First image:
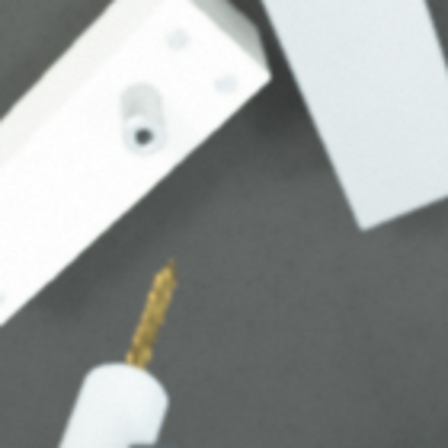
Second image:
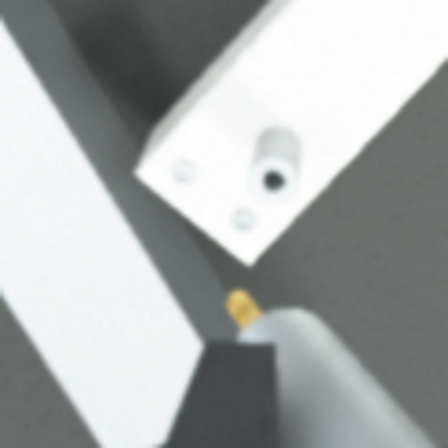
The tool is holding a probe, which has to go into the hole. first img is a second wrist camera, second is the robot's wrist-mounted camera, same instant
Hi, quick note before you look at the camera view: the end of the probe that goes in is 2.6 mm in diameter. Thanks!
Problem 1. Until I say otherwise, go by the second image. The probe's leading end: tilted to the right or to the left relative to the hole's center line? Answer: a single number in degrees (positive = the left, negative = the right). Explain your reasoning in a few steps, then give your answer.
Leading end at (232, 293)
30 mm back along its center line: (295, 379)
If it were straight, that would be at (201, 440)
The difference has a component of 80.2 px to the right
At about 10.3 px/mm, that's 80.2 / 10.3 = 7.8 mm
Its back end leans asin(7.8 / 30) = 15° that way, so its leading end points to the left
Final answer: 15

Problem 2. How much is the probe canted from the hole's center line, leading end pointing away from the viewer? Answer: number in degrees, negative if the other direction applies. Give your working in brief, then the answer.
Leading end at (232, 293)
30 mm back along its center line: (295, 379)
If it were straight, that would be at (201, 440)
The difference has a component of 65.4 px toward the viewer
At about 9.17 px/mm, that's 65.4 / 9.17 = 7.1 mm
Its back end leans asin(7.1 / 30) = 14° that way, so its leading end points away from the viewer
Final answer: 14

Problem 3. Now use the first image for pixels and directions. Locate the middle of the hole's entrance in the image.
(144, 138)

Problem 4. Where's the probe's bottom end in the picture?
(172, 261)

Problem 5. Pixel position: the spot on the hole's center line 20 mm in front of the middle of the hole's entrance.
(150, 204)

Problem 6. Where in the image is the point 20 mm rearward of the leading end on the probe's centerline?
(136, 363)

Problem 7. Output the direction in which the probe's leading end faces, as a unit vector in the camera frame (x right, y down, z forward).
[0.30, -0.78, 0.55]

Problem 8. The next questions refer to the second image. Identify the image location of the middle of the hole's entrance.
(273, 181)

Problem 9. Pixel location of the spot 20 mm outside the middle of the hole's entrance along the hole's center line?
(262, 242)

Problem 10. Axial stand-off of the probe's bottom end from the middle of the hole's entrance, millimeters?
34.5 mm

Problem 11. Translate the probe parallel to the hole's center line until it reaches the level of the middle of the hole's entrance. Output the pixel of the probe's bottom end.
(256, 180)

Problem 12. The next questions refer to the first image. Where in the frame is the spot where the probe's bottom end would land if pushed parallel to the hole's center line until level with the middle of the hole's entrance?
(158, 140)

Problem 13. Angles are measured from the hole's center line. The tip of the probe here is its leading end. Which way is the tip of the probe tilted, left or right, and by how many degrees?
Right, 19 degrees

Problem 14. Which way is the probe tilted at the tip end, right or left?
Right
